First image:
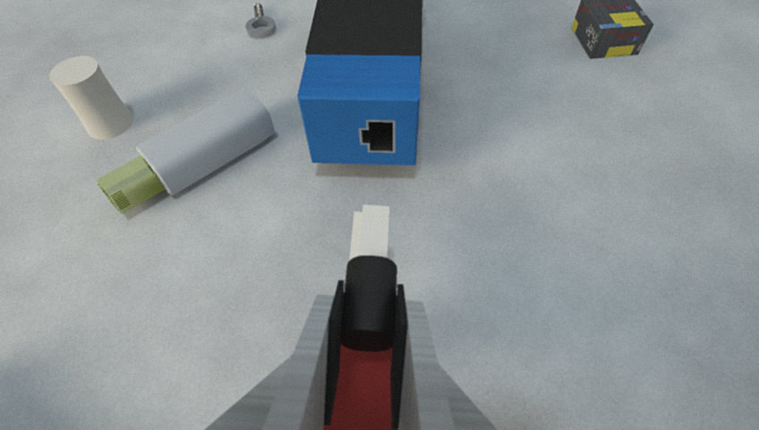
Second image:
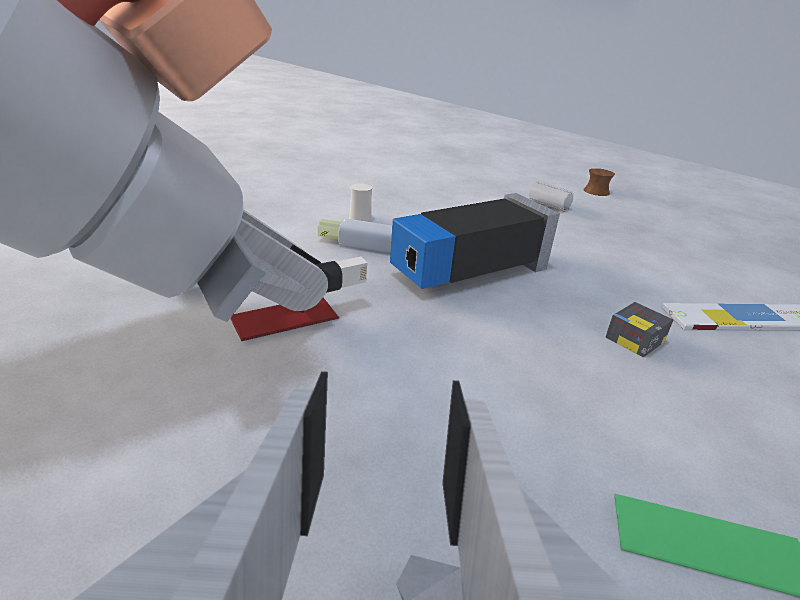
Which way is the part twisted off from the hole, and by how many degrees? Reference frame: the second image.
Clockwise, 4°

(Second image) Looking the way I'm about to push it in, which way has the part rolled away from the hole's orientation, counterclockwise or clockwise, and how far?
Clockwise, 4°.

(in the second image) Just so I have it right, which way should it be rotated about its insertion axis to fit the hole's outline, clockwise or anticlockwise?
Anticlockwise
